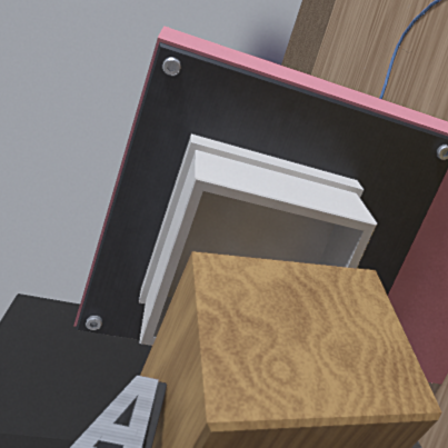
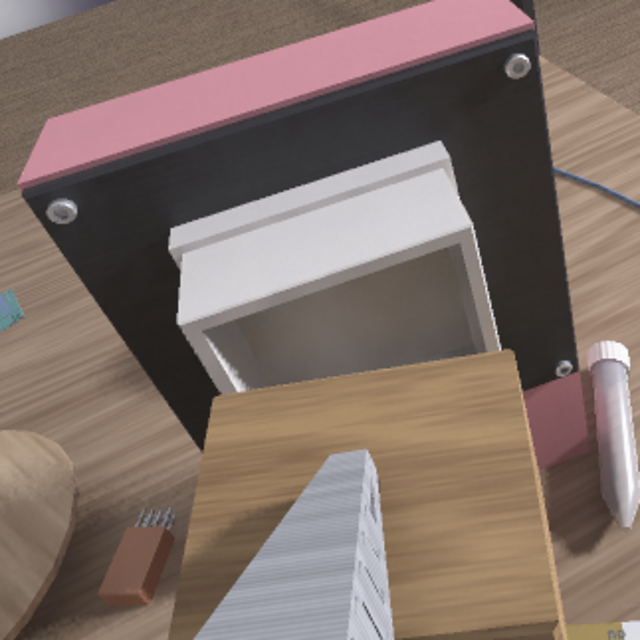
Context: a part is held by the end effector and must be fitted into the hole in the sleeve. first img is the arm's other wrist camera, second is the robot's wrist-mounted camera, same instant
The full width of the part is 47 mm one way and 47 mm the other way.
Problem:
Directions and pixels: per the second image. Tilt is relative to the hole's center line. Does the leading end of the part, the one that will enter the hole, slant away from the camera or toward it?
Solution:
toward
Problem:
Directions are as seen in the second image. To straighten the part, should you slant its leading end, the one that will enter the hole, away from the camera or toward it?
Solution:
away
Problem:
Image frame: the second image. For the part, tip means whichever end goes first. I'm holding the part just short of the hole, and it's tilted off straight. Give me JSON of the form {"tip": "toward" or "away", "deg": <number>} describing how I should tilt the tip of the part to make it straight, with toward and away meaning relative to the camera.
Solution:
{"tip": "away", "deg": 10}
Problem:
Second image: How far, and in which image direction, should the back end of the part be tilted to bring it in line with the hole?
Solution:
12° to the right
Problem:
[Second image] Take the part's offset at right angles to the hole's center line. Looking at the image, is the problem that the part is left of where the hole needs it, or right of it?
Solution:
It's right of it.
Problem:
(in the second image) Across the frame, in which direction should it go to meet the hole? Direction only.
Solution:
left
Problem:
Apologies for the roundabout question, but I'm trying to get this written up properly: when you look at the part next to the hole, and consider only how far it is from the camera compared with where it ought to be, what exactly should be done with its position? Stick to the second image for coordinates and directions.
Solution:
Move it farther from the camera
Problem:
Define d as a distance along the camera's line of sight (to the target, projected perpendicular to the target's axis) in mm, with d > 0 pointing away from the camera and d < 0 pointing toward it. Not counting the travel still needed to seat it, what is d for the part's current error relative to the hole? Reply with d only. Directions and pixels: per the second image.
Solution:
-4.6
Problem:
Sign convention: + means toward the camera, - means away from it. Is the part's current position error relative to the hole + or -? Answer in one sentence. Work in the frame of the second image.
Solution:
The error is +.
